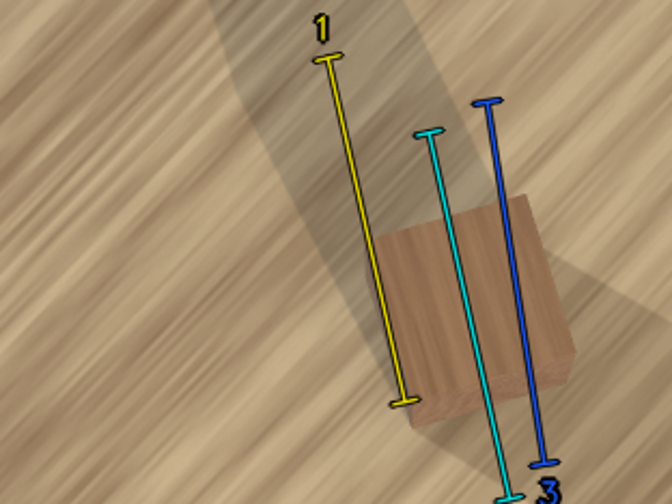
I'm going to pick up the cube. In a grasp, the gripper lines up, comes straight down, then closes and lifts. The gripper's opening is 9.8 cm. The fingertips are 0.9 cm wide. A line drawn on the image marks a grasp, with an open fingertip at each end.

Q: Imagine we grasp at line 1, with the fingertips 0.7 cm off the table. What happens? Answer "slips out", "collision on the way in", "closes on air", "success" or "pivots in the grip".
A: collision on the way in
